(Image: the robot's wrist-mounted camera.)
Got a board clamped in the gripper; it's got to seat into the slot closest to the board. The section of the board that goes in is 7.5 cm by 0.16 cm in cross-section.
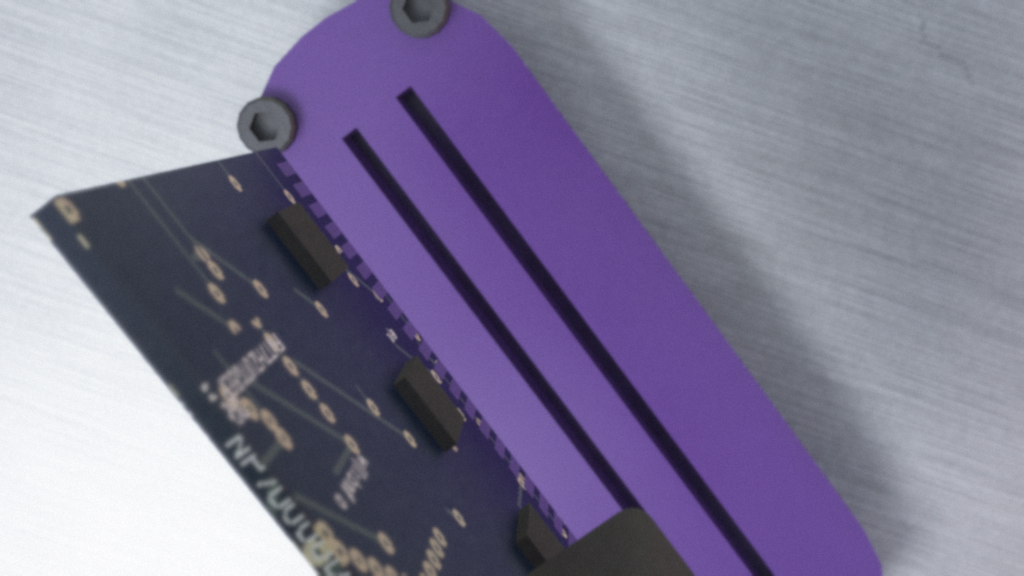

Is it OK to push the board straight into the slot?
Yes. It's lined up and straight, so guide it straight in.
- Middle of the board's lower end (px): (546, 514)
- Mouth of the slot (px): (549, 398)
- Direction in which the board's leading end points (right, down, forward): [0.04, -0.17, 0.98]

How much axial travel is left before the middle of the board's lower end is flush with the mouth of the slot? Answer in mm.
Can't tell exactly from nearly end-on: roughly 28 to 43 mm. A side view would settle it.
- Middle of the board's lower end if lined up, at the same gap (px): (546, 516)
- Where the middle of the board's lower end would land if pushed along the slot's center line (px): (550, 398)
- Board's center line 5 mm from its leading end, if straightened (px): (546, 537)
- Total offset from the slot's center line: 0.1 mm
